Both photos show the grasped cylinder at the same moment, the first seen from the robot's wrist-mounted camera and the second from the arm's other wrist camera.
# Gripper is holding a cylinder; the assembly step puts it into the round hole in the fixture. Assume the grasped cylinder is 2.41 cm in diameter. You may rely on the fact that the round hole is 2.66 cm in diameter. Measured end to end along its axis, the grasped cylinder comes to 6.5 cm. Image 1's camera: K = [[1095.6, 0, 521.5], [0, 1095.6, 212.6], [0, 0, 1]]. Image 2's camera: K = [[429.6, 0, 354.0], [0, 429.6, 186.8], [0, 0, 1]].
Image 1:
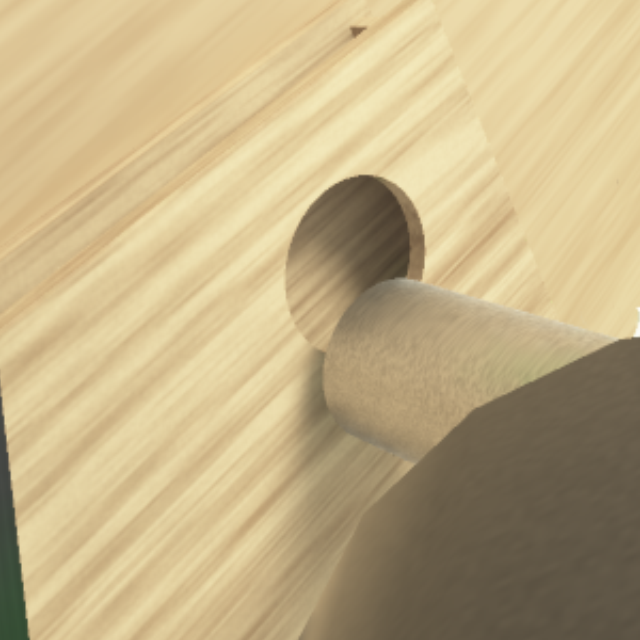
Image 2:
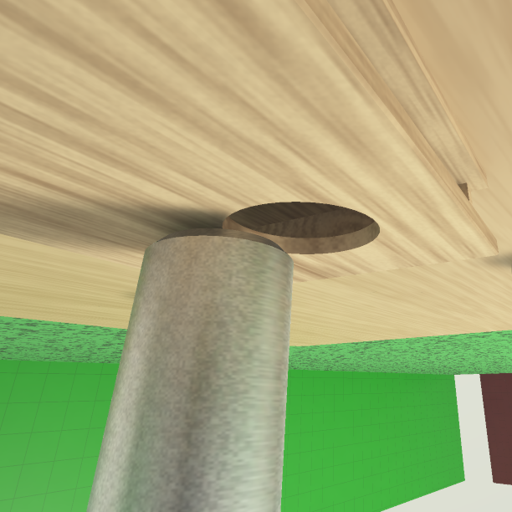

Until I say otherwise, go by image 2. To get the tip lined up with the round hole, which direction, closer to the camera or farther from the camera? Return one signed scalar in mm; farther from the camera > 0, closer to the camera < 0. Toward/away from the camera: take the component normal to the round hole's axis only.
-4.1

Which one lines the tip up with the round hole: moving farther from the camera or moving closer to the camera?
closer

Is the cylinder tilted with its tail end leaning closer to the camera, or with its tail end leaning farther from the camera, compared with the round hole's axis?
closer

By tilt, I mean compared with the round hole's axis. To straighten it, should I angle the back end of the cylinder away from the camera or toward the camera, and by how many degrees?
Away from the camera, 3 degrees

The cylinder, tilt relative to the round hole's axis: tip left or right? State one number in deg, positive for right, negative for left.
0

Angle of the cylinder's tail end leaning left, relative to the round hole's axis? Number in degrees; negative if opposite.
0
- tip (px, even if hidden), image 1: [381, 356]
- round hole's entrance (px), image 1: [359, 265]
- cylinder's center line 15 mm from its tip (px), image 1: [451, 382]
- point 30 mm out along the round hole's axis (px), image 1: [515, 306]
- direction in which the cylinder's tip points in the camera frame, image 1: [-0.72, -0.15, 0.67]
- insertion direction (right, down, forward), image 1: [-0.76, -0.14, 0.64]
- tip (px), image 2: [223, 250]
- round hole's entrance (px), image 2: [302, 232]
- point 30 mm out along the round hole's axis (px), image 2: [294, 433]
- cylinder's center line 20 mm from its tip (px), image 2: [206, 378]
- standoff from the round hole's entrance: 2.7 mm
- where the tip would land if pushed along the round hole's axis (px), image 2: [225, 235]
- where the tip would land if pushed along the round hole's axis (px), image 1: [369, 352]

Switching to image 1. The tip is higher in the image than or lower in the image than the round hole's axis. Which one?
lower

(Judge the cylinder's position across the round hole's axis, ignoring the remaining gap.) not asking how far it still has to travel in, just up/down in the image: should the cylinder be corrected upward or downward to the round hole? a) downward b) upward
b

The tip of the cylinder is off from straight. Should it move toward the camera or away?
toward

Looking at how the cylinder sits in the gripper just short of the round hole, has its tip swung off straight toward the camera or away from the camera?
Its tip has swung 3° away from the camera.

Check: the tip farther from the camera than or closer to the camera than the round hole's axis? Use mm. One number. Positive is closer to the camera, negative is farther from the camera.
-7.1
